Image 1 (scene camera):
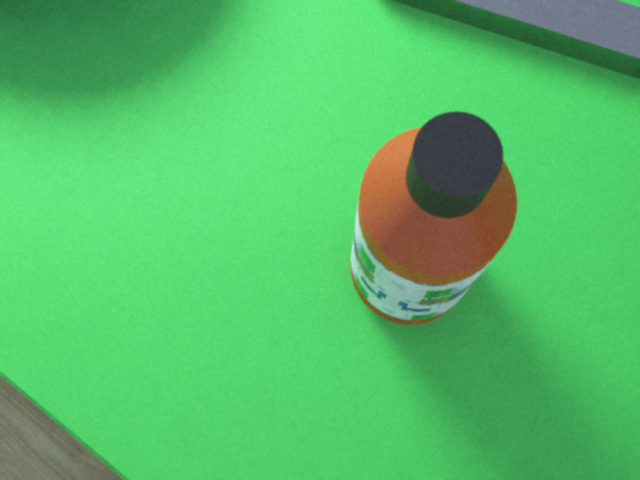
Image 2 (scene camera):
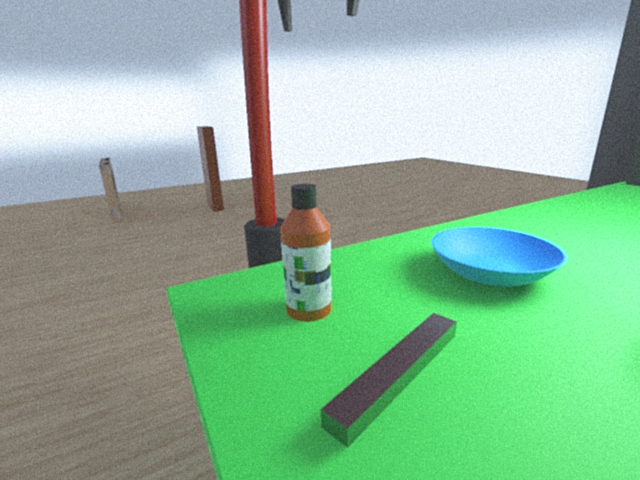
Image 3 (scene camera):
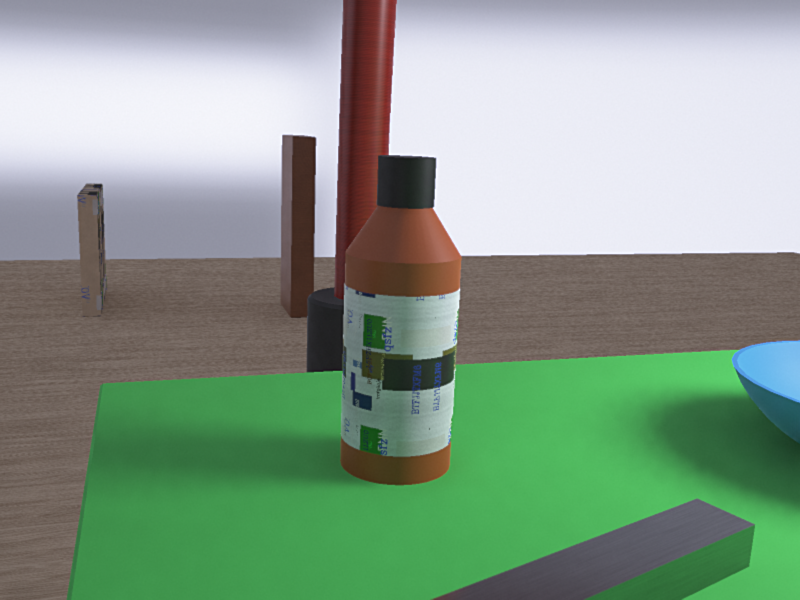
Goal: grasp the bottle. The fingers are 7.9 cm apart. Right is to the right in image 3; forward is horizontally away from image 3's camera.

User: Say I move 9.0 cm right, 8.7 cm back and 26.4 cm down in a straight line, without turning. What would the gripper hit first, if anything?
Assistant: Nothing
